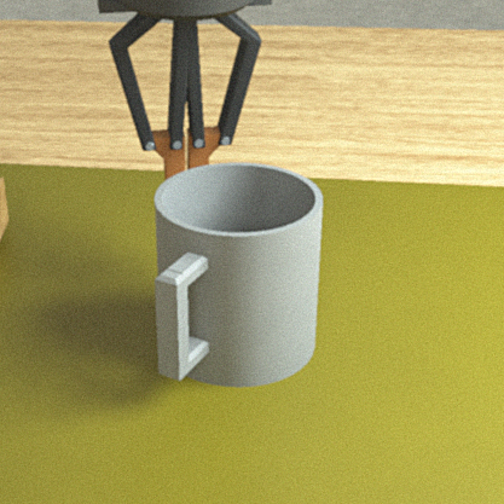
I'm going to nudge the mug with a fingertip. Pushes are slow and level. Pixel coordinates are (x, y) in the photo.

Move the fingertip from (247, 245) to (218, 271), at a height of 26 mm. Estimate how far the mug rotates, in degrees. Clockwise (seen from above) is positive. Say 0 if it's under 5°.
-19
